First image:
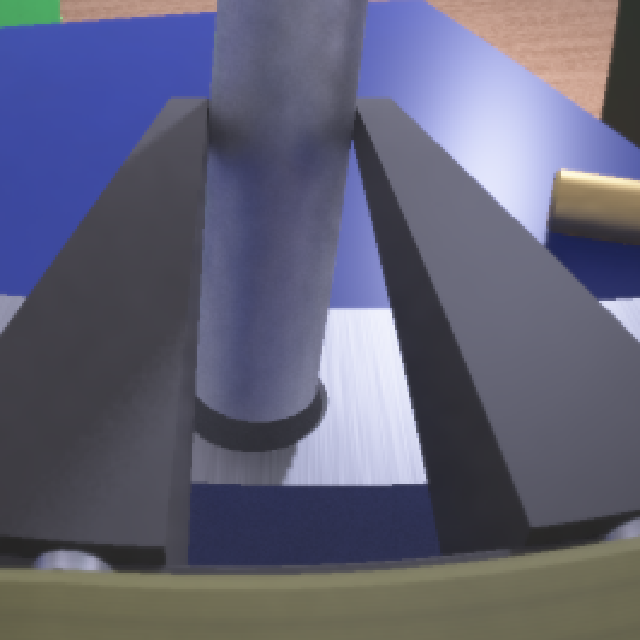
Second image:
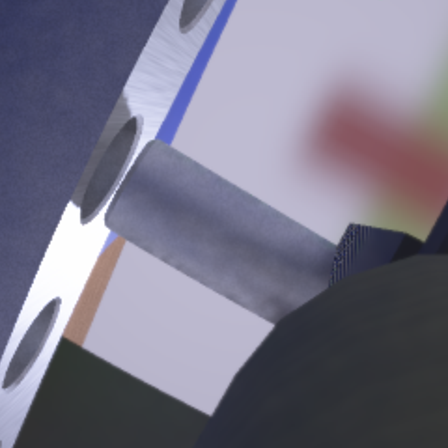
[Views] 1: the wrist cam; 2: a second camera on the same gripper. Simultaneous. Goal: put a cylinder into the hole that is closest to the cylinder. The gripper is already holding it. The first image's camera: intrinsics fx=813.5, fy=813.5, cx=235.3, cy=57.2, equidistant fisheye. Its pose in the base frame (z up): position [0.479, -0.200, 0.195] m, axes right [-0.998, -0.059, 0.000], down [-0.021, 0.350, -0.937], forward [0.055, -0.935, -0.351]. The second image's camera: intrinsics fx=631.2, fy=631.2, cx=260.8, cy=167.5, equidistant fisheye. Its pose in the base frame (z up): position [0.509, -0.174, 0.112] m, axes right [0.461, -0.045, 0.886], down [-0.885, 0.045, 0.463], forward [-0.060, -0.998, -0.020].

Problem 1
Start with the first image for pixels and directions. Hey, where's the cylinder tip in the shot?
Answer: (253, 388)
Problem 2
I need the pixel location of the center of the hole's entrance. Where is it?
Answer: (253, 398)
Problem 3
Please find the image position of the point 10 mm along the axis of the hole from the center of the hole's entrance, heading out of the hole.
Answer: (253, 362)
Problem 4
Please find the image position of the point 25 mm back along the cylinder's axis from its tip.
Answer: (265, 279)
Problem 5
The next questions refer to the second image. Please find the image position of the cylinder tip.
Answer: (126, 179)
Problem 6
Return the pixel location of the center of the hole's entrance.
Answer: (112, 170)
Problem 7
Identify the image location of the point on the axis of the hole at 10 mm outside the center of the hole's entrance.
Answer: (148, 189)
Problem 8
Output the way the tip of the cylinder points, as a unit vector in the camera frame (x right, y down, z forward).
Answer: [-0.85, -0.51, -0.10]
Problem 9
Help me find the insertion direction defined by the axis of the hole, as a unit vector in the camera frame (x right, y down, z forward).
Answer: [-0.89, -0.46, 0.02]
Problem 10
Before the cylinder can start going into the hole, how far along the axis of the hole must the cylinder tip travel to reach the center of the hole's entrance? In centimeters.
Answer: 0.5 cm
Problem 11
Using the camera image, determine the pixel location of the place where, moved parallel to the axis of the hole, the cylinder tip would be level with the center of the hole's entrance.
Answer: (110, 170)
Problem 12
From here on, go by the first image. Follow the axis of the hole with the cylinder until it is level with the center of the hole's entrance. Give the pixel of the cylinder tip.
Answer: (252, 404)
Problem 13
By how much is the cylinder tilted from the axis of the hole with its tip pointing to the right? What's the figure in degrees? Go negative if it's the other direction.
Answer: -4.2
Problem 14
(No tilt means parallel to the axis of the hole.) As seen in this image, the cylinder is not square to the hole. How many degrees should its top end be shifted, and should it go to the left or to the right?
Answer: 4.2 degrees, to the left
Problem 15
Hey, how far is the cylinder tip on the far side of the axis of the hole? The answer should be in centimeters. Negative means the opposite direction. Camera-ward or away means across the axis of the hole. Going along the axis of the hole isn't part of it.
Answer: -0.2
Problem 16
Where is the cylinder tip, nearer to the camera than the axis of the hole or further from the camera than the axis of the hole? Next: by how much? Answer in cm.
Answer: nearer, 0.2 cm
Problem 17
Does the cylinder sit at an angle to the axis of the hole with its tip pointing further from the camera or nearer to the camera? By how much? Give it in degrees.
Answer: nearer, 6.7°
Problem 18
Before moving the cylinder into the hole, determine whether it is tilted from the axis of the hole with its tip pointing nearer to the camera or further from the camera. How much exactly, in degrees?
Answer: nearer, 6.7°
